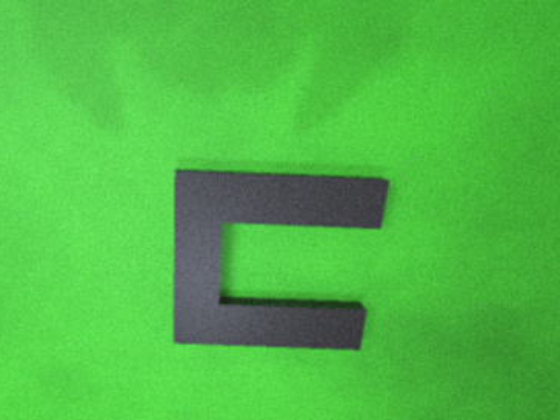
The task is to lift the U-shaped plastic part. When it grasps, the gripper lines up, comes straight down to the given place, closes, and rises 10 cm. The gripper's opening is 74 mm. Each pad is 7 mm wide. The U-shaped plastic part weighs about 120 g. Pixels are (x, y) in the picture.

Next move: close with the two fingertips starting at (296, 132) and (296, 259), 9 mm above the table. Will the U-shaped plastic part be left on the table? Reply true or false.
false
